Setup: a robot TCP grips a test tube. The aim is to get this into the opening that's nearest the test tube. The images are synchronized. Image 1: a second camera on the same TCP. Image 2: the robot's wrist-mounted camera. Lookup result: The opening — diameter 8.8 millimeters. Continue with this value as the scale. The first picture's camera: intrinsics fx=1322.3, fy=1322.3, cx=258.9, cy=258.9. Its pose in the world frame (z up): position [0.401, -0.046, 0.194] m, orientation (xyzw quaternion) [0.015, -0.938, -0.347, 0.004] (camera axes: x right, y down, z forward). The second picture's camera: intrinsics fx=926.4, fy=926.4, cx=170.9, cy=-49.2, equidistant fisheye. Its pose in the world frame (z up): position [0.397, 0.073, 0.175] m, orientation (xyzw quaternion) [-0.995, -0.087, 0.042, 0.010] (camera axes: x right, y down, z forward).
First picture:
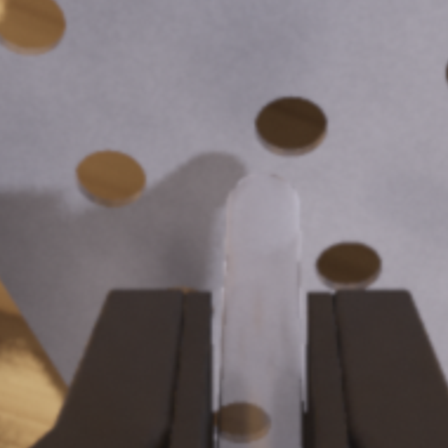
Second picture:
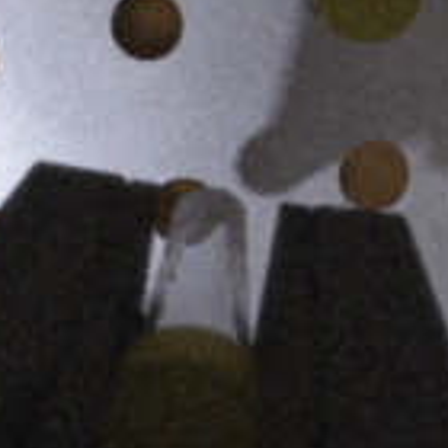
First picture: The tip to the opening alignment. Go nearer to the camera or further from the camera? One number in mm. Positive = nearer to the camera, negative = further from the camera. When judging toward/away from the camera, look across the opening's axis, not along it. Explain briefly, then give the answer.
The first picture: tip at [263, 199], opening at [291, 127]
The second picture: tip at [210, 220], opening at [184, 212]
Let g be the gap along the axis, d the offset away from the first picture's camera, and s the offset to the right in the first picture
s ≈ -3.3 mm
In the first picture it looks 8.0 mm out along the axis: 0.57 g + 0.82 d + 0.02 s = 8.0
In the second picture it looks 0.1 mm out along the axis: 0.26 g - 0.96 d + 0.13 s = 0.1
Solving: g = 10.8 mm, d = 2.4 mm
Final answer: 2.4
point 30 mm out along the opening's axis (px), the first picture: [295, 298]
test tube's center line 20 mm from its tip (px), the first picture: [261, 320]
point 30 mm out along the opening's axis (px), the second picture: [161, 295]
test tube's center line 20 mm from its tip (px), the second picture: [203, 278]
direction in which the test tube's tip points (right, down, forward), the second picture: [0.07, 0.03, 1.00]
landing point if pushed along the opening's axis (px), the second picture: [214, 197]
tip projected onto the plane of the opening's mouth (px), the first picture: [263, 143]
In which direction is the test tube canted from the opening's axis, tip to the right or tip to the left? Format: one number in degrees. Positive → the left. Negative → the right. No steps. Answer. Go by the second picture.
0
